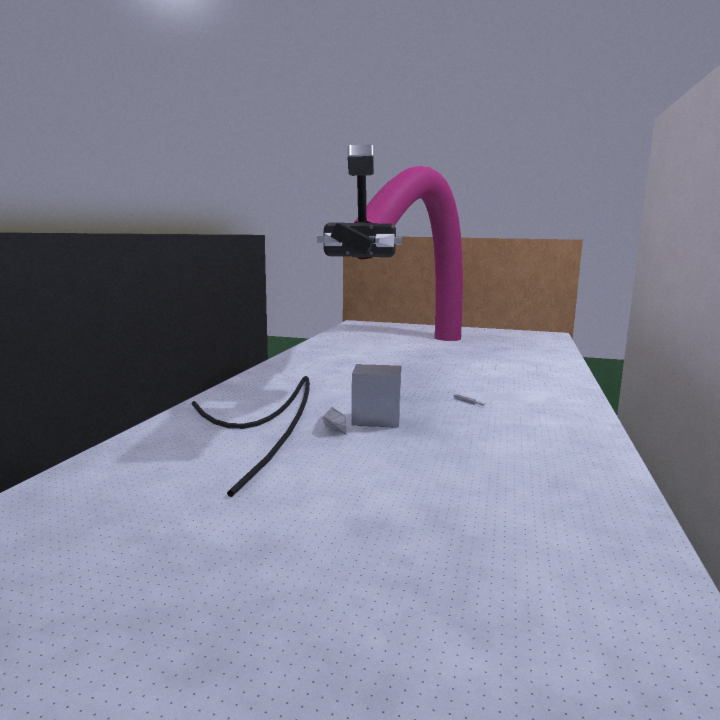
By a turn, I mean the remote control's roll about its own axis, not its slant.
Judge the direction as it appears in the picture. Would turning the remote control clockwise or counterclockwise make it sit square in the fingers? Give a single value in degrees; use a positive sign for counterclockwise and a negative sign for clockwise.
26
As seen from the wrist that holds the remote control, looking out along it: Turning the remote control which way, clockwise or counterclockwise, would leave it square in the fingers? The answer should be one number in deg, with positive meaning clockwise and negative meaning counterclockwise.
26
